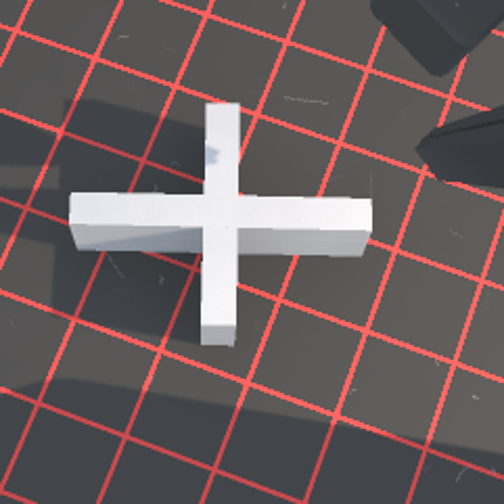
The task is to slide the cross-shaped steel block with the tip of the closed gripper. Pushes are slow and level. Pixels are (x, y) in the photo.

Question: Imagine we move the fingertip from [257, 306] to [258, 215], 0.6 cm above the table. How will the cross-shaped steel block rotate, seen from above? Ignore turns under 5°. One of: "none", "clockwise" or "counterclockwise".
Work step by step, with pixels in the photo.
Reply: In the photo, it goes mostly up.
The center of mass is at [220, 225]. Projected to the push's height, it's at [220, 233].
The push's line passes right of the center of mass.
Pushing up, right of the center of mass, turns it counterclockwise.
Answer: counterclockwise
